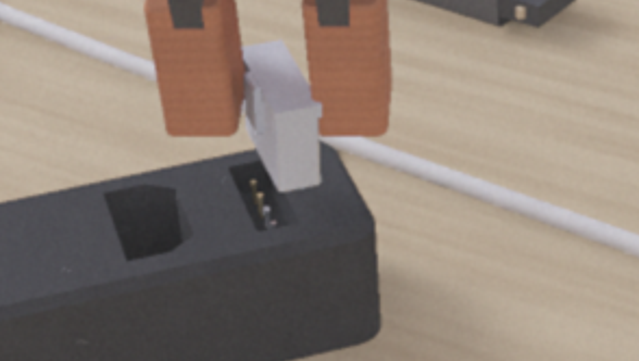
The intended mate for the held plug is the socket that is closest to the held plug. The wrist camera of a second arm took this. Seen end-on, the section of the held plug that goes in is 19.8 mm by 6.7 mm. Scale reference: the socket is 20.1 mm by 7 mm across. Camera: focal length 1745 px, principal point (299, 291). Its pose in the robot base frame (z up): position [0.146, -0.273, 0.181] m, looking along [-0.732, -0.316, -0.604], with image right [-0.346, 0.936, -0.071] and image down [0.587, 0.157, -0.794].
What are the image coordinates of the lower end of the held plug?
(282, 156)
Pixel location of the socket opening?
(262, 194)
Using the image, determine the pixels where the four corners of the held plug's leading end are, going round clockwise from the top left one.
(245, 129), (285, 122), (321, 185), (279, 193)
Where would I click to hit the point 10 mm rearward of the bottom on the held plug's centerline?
(279, 101)
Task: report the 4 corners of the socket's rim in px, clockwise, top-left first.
(227, 167), (267, 158), (299, 222), (257, 232)
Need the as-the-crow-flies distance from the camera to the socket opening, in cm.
28.4 cm
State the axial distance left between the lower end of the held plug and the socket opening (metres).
0.0093
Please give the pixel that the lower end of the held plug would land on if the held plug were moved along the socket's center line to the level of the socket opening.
(286, 205)
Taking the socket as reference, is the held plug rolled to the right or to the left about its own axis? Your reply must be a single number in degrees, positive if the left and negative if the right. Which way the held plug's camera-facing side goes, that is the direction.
-1
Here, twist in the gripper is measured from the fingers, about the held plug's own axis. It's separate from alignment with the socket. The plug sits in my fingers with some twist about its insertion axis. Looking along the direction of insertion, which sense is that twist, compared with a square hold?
Counterclockwise
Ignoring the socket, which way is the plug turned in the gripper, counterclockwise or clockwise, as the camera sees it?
It's turned counterclockwise in the gripper.
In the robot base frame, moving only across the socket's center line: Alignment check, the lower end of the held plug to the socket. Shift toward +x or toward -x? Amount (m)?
0.0020 m -x
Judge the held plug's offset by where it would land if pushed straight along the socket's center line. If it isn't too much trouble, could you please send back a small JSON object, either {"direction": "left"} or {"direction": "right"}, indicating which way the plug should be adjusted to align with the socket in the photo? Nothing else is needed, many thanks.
{"direction": "left"}
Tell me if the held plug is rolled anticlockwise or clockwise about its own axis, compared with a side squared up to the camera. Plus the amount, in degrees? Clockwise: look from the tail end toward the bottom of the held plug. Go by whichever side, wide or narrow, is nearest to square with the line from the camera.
15 degrees anticlockwise
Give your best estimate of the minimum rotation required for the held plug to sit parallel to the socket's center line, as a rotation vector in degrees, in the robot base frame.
[2, 1, 0]
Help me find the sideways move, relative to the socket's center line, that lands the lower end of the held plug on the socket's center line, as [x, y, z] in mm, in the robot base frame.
[-2.0, -5.0, 0.0]
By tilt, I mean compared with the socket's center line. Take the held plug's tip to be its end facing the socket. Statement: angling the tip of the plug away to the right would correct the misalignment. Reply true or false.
true
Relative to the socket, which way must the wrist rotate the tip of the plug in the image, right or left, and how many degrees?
Right, 2 degrees
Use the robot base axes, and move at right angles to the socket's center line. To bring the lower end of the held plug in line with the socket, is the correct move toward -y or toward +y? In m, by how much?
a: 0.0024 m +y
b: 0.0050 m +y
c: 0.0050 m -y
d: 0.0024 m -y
c
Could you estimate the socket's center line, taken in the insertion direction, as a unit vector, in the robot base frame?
[0.00, 0.00, -1.00]
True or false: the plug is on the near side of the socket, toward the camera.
True
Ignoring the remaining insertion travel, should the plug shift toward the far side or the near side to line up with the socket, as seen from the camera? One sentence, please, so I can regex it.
It should shift toward the far side.
